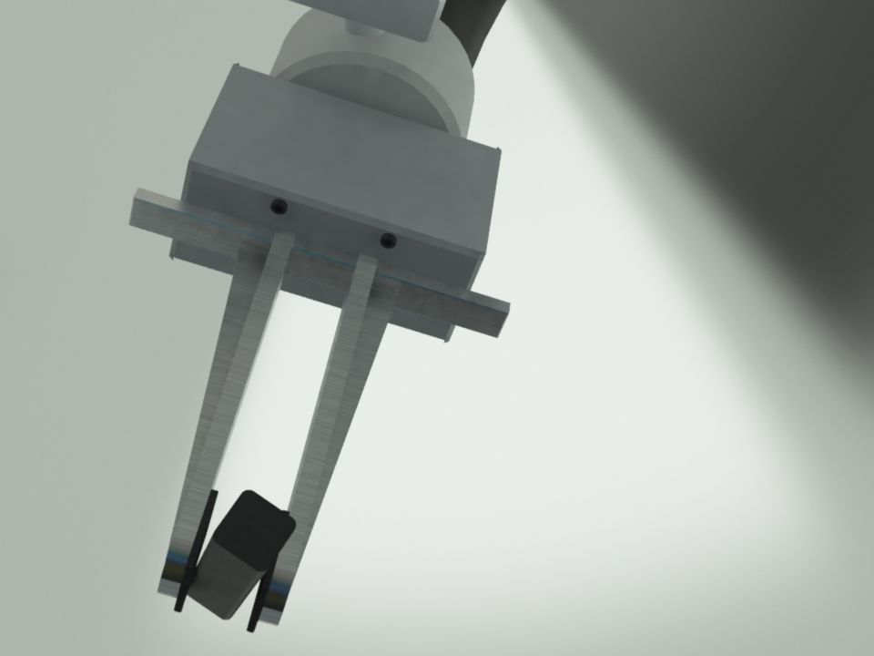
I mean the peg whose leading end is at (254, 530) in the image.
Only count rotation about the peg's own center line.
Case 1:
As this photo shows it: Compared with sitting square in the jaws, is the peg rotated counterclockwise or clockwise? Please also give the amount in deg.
18° clockwise
